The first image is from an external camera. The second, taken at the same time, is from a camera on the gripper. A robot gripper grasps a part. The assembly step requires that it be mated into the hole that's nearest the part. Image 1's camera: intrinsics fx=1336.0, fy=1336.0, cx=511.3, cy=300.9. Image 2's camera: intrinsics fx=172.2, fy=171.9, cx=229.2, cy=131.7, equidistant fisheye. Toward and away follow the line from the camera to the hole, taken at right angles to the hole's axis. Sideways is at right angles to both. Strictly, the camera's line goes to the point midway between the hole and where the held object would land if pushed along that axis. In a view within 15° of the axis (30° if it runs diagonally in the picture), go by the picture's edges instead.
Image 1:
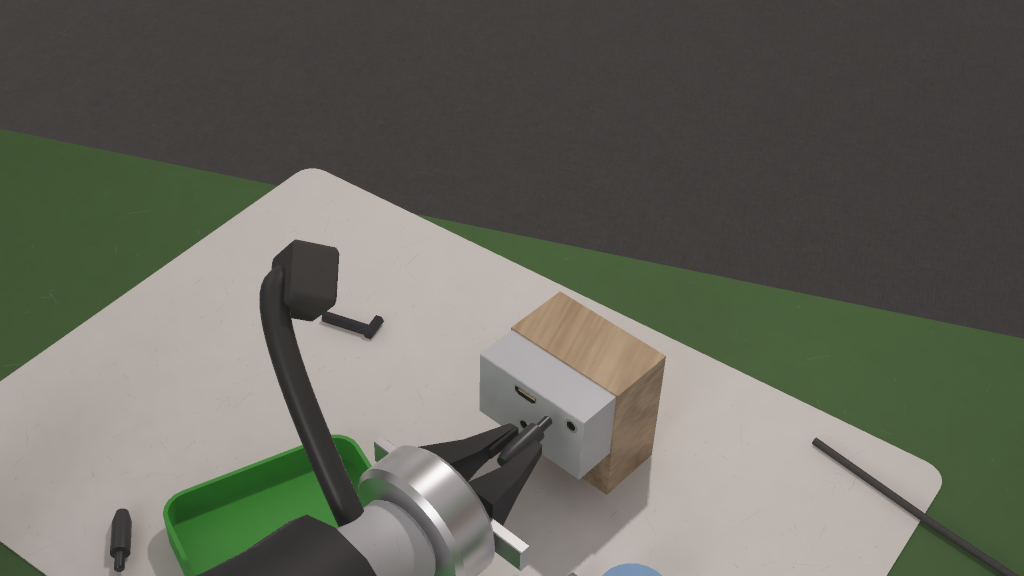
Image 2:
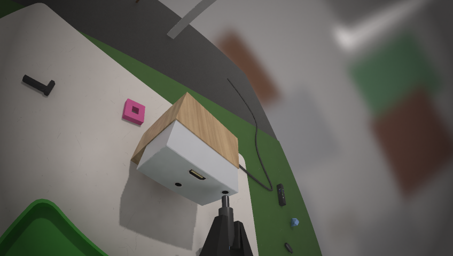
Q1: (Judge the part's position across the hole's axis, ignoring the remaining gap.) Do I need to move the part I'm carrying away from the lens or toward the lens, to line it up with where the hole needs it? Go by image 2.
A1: I need to move it away from the lens.
